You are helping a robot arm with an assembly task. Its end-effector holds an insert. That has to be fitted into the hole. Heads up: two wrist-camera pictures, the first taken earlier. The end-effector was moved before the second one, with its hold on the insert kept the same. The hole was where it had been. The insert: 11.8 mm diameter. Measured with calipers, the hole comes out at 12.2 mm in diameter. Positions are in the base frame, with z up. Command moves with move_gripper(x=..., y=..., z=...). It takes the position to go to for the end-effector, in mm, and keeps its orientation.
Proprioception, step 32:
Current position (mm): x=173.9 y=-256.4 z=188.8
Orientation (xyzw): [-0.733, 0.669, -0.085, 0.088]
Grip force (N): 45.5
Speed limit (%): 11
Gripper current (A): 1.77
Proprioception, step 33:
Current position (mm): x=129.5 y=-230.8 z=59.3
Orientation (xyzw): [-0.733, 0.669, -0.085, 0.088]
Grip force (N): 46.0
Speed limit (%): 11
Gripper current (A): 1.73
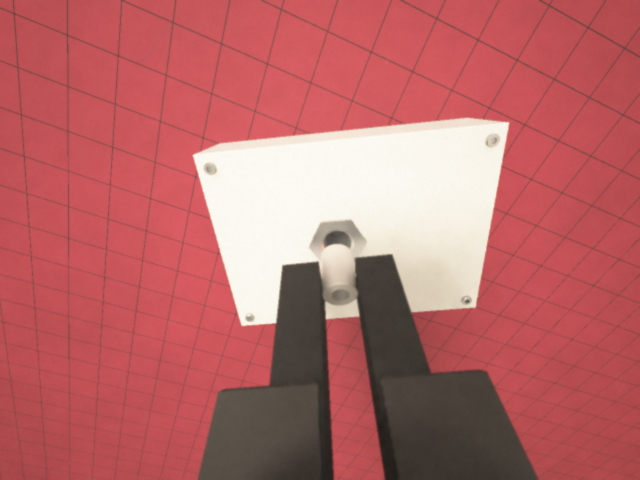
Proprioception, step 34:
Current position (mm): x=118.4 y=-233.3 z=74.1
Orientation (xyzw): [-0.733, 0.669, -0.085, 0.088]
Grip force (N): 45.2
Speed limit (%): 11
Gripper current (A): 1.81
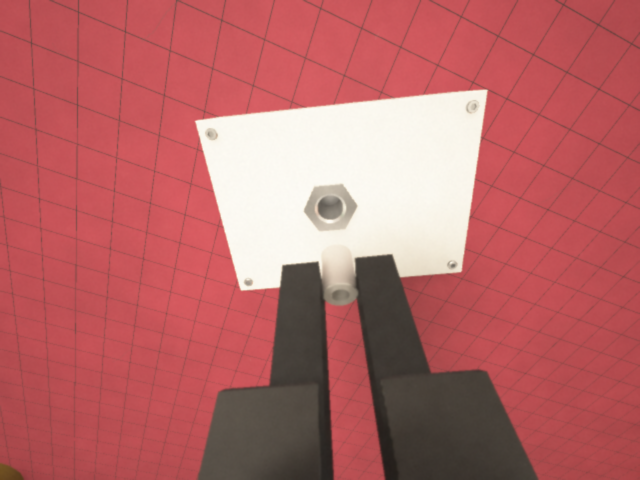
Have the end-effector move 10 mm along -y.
move_gripper(x=118.4, y=-243.3, z=74.1)
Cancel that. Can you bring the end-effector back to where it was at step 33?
move_gripper(x=129.5, y=-230.8, z=59.3)
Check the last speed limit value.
11%
